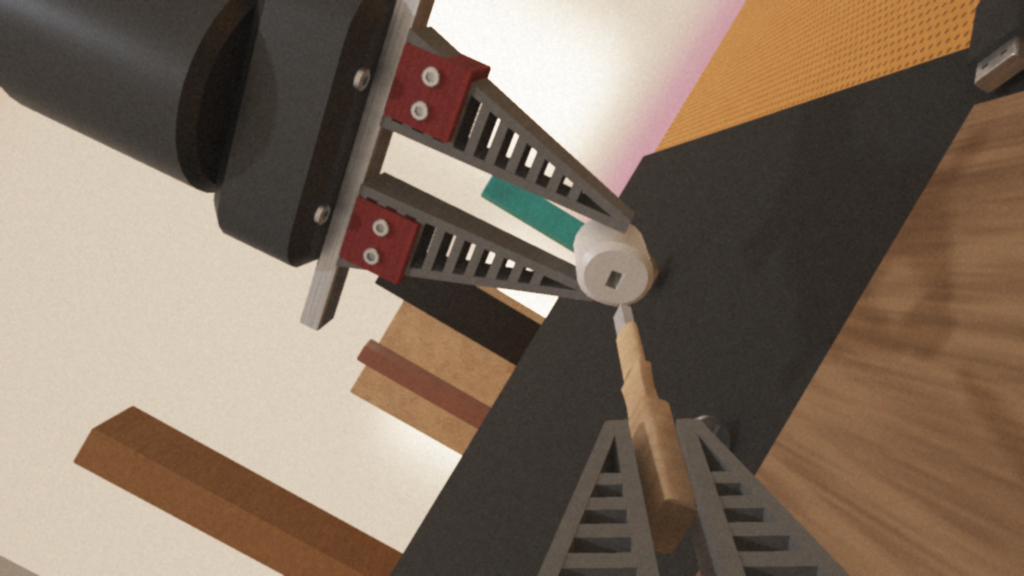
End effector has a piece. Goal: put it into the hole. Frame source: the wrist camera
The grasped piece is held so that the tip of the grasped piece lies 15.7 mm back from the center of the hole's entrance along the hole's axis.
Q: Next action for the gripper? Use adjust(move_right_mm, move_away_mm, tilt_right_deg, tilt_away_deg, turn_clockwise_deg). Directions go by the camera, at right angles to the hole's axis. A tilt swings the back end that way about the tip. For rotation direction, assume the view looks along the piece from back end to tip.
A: adjust(-0.2, 0.2, 0, 0, 0)
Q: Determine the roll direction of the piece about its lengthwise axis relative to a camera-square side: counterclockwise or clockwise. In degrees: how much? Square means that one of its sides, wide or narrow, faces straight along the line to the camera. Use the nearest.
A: clockwise, 35°
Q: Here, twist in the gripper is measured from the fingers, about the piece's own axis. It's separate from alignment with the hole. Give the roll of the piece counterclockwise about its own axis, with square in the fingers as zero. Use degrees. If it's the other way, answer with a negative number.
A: -23
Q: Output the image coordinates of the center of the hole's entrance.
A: [614, 280]
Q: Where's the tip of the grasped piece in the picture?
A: [621, 311]
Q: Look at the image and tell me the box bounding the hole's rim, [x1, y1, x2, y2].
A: [605, 270, 623, 289]
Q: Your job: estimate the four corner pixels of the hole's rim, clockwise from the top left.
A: [612, 270], [623, 274], [616, 289], [605, 285]
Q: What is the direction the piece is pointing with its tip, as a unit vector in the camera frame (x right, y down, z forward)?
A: [0.03, -0.43, 0.90]
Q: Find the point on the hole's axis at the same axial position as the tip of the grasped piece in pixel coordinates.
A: [621, 312]
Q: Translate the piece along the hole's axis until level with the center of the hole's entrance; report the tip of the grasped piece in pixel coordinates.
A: [614, 279]
